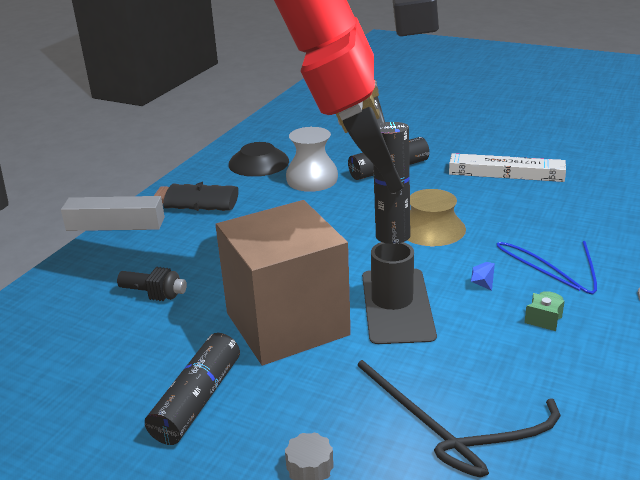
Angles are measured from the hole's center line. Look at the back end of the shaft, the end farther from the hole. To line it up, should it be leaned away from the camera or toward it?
Toward it

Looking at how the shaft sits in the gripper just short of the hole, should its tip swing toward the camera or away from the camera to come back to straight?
Its tip should swing 5° away from the camera.

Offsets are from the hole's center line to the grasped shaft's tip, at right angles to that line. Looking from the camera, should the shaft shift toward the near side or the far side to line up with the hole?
Far side

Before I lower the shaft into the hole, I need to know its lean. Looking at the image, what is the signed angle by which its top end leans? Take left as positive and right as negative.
2°

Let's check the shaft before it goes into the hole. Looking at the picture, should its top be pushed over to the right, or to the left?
Right

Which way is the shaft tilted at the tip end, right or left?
Right
